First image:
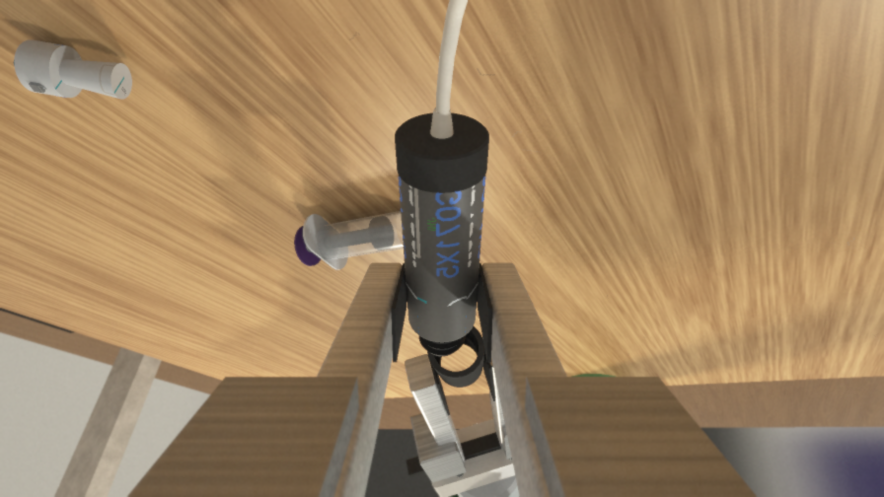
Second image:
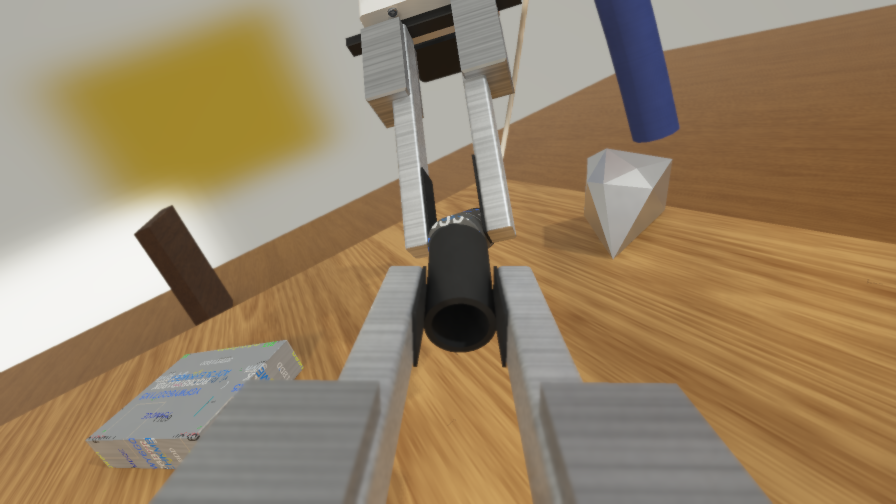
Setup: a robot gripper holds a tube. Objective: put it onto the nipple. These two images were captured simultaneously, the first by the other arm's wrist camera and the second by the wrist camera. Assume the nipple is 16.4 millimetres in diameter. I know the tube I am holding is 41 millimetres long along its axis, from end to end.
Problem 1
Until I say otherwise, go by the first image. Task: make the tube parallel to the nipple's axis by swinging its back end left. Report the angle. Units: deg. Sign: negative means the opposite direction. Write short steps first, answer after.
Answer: Leading end at (455, 347)
30 mm back along its center line: (458, 359)
If it were straight, that would be at (454, 392)
The difference has a component of 4.3 px right
At about 2.4 px/mm, that's 4.3 / 2.4 = 1.8 mm
Its back end leans asin(1.8 / 30) = 3° that way, so its leading end points left
So: 3
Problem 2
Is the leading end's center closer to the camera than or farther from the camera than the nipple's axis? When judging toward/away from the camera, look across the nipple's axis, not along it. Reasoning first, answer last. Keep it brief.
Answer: The first image: leading end at (455, 347), nipple at (442, 341)
The second image: leading end at (458, 249), nipple at (447, 248)
Let g be the gap along the axis, d the offset away from the first image's camera, and s the offset to the right in the first image
s ≈ 5.0 mm
In the first image it looks 2.2 mm out along the axis: 0.6 g - 0.8 d + 0.02 s = 2.2
In the second image it looks 2.5 mm across the axis (down is positive): 0.95 d + 0.31 s = 2.5
Solving: g = 4.8 mm, d = 1.0 mm
So: Farther
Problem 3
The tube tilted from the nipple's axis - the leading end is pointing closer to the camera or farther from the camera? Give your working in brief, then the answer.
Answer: Leading end at (455, 347)
30 mm back along its center line: (458, 359)
If it were straight, that would be at (454, 392)
The difference has a component of 28.4 px farther from the camera
At about 2.08 px/mm, that's 28.4 / 2.08 = 13.7 mm
Its back end leans asin(13.7 / 30) = 27° that way, so its leading end points closer to the camera
So: Closer
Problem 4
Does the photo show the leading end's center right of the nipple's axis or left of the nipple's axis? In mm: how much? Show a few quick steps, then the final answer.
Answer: Leading end at (455, 347), nipple at (442, 341)
Gap along the axis ≈ 4.8 mm
Pushed straight on, it lands at (455, 339)
Its miss has a component of 13.9 px right
Scale that way ≈ 2.79 px/mm
Offset = 13.9 / 2.79 = 5.0 mm
So: 5.0 mm right
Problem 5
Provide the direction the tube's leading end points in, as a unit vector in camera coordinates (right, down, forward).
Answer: [-0.07, -0.36, -0.93]
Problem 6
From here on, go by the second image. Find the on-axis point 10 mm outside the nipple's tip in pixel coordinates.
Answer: (441, 251)
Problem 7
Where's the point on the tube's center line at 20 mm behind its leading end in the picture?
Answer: (459, 282)
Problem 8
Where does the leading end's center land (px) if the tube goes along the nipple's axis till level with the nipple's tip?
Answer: (460, 247)
